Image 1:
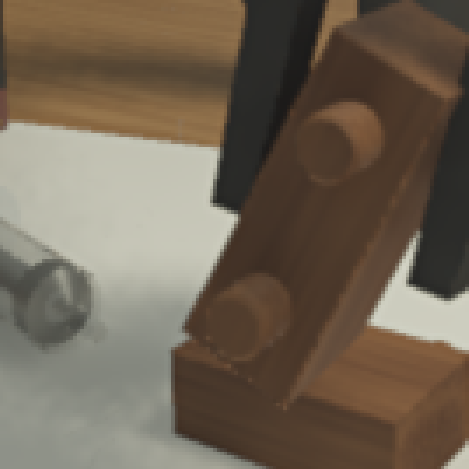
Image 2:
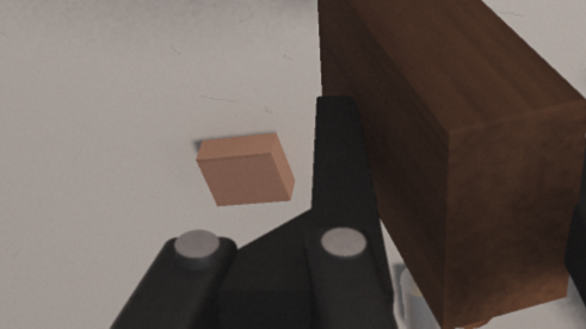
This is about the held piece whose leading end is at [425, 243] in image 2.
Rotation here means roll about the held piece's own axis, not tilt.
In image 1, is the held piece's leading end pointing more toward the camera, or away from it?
toward
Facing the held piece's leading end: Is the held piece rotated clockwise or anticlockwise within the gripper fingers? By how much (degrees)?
15 degrees clockwise
